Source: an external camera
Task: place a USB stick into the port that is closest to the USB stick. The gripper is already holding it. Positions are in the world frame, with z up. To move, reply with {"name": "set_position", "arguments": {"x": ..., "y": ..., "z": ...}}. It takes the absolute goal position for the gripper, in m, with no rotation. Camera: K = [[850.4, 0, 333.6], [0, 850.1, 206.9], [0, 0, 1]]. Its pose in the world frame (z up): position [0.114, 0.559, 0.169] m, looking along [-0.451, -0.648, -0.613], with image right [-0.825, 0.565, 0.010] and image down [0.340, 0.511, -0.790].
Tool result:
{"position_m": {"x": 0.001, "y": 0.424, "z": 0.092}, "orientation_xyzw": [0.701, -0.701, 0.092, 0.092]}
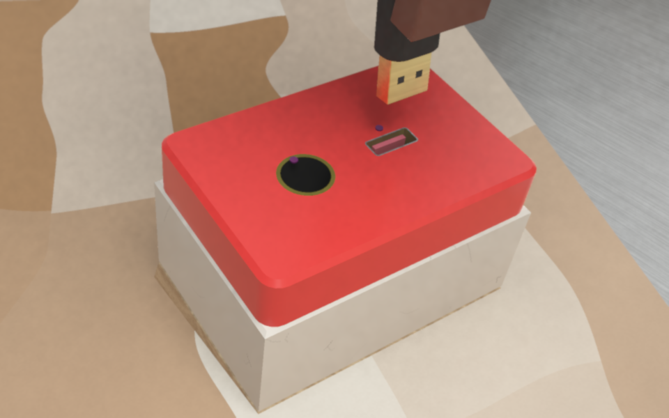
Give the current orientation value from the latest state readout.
[0.701, -0.701, 0.092, 0.092]

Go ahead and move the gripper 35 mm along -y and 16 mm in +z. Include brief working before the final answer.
Now at {"x": 0.001, "y": 0.424, "z": 0.092}
Move by {"x": 0.000, "y": -0.035, "z": 0.016}
x: 0.001 + 0.000 = 0.001
y: 0.424 - 0.035 = 0.389
z: 0.092 + 0.016 = 0.108
=> {"name": "set_position", "arguments": {"x": 0.001, "y": 0.389, "z": 0.108}}

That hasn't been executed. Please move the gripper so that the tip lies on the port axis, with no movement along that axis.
{"name": "set_position", "arguments": {"x": 0.001, "y": 0.424, "z": 0.092}}
